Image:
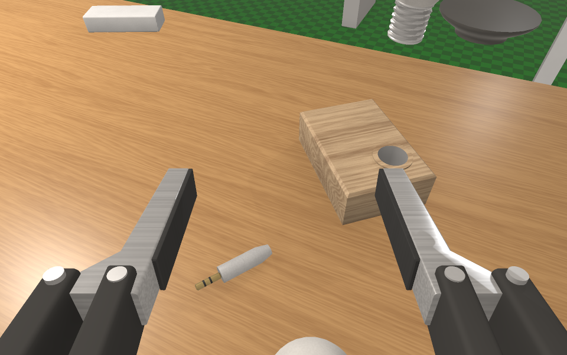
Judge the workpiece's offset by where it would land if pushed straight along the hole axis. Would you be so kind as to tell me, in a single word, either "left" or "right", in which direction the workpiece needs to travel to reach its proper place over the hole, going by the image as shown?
right
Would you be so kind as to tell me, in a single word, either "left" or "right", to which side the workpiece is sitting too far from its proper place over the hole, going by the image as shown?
left
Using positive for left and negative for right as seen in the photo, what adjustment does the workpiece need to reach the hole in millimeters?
-9.4 mm
